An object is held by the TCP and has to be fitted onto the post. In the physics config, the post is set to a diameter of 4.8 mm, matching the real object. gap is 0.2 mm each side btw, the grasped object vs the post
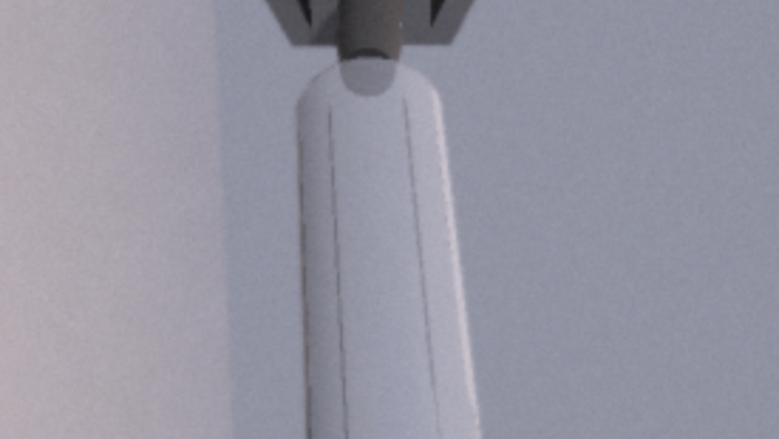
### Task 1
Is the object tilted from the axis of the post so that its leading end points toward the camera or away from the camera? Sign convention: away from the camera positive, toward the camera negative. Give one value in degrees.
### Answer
-12
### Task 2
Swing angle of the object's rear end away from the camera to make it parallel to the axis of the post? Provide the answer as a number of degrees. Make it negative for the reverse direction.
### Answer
-12
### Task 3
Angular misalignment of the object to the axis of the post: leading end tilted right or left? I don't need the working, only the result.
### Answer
left
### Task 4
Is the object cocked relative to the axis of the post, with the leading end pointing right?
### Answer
no
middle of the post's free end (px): (367, 72)
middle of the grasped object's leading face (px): (368, 112)
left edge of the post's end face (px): (340, 71)
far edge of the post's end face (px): (367, 97)
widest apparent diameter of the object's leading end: 145 px
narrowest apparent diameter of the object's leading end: 111 px
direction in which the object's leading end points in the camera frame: [-0.07, -0.72, 0.69]
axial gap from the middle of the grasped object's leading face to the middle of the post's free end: 5.8 mm
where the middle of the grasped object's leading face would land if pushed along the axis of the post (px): (369, 72)
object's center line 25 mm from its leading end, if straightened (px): (360, 331)
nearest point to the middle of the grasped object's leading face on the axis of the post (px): (366, 112)
